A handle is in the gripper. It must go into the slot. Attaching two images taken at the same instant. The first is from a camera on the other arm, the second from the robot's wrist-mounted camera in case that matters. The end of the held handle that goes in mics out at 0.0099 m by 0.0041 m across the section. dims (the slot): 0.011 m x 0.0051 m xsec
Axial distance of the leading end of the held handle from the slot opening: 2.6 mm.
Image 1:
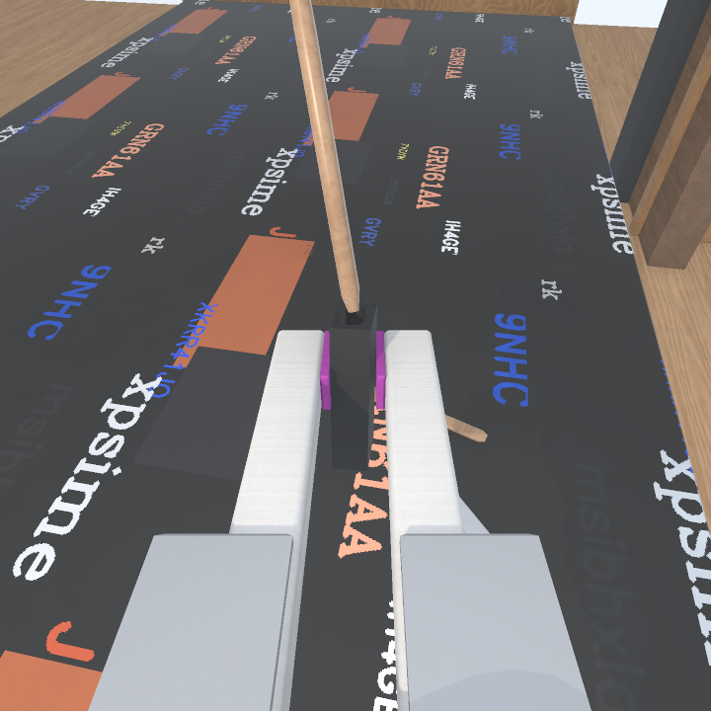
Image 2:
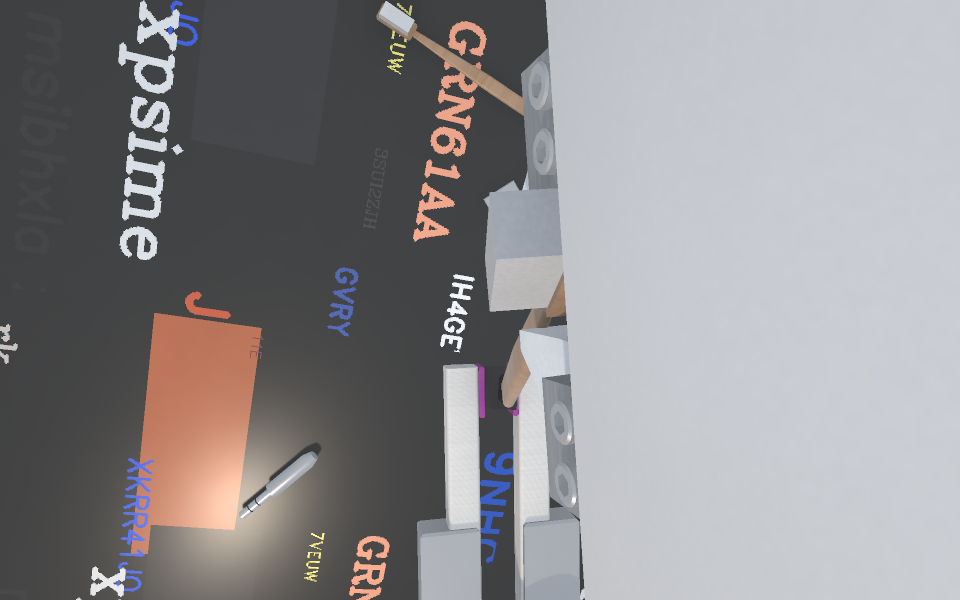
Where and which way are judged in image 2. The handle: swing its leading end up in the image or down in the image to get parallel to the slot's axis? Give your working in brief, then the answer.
Leading end at (507, 395)
50 mm back along its center line: (519, 366)
If it were straight, that would be at (553, 401)
The difference has a component of 35.1 px up in the image
At about 3.69 px/mm, that's 35.1 / 3.69 = 9.5 mm
Its rear end leans asin(9.5 / 50) = 11° that way, so its leading end points down in the image
Answer: up
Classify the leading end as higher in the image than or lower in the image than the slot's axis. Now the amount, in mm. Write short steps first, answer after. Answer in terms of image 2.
Leading end at (507, 395), slot at (505, 387)
Gap along the axis ≈ 2.6 mm
Pushed straight in, it lands at (505, 394)
Its miss has a component of 7.0 px down in the image
Scale that way ≈ 2.78 px/mm
Offset = 7.0 / 2.78 = 2.5 mm
Answer: lower, 2.5 mm
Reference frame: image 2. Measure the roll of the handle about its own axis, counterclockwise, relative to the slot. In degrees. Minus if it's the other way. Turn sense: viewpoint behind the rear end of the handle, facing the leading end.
7
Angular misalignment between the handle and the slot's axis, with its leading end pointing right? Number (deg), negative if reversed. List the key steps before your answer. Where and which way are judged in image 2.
Leading end at (507, 395)
50 mm back along its center line: (519, 366)
If it were straight, that would be at (553, 401)
The difference has a component of 32.2 px left
At about 3.51 px/mm, that's 32.2 / 3.51 = 9.2 mm
Its rear end leans asin(9.2 / 50) = 11° that way, so its leading end points right
Answer: 11
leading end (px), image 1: (353, 309)
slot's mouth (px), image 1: (354, 315)
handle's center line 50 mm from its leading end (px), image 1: (312, 71)
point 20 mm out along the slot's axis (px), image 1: (354, 232)
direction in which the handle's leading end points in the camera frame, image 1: [0.16, 0.94, 0.29]
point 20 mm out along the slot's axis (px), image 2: (520, 389)
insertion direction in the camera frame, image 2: [-0.21, 0.10, 0.97]
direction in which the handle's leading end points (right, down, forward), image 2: [-0.02, 0.29, 0.96]
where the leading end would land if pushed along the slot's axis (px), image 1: (353, 319)
